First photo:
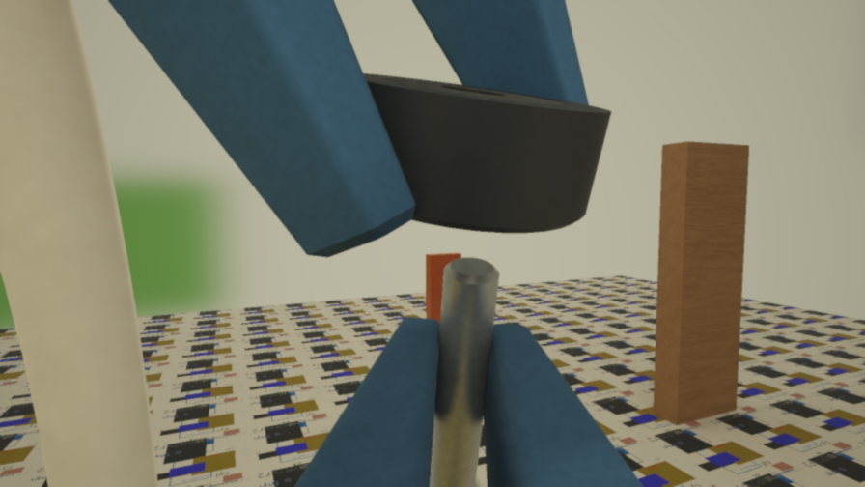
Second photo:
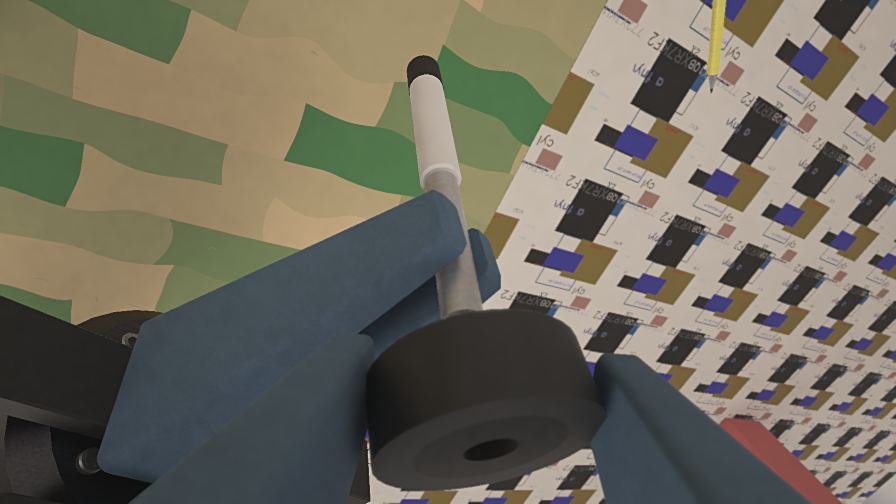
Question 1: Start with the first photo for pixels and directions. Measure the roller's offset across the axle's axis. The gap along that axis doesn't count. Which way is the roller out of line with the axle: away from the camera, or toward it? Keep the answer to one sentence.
It is out of line away from the camera.
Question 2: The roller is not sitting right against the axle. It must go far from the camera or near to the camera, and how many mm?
Near to the camera, by 1.6 mm.
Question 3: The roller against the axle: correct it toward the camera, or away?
toward the camera
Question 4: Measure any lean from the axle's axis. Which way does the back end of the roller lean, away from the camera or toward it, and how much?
Away from the camera, 1.9 degrees.
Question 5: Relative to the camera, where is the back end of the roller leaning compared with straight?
Away from the camera
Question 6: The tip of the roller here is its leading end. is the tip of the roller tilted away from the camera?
no
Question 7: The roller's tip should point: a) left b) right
b
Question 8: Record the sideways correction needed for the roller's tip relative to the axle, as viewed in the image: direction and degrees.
Right, 4.4°
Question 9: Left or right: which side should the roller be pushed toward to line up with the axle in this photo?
right
